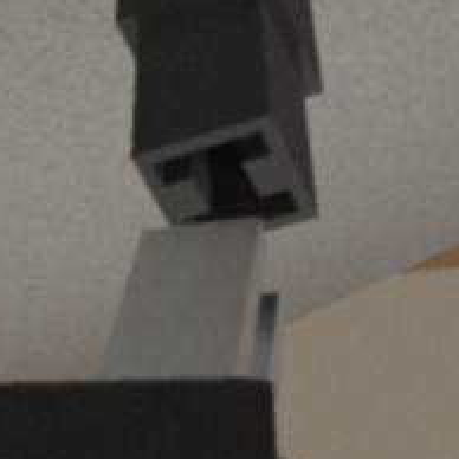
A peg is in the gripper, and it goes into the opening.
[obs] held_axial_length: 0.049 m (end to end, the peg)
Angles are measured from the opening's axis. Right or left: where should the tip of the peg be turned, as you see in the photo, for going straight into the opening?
left
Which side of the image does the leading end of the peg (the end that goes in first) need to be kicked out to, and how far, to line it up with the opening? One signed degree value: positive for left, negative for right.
9°
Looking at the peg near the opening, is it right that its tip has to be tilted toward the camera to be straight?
Yes
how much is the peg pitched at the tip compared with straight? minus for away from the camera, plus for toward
-11°
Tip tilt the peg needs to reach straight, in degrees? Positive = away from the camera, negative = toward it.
-11°
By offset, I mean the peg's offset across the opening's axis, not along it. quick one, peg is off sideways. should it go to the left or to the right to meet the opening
to the right
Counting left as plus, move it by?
-1.4 mm
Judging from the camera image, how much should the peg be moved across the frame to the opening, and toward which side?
1.4 mm toward the right
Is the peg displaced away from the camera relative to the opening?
Yes
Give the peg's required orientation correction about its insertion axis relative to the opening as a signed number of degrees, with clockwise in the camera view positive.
-8°
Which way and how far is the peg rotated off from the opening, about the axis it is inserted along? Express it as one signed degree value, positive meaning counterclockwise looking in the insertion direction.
-8°
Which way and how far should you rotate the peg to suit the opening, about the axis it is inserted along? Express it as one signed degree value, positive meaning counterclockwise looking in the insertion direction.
+8°
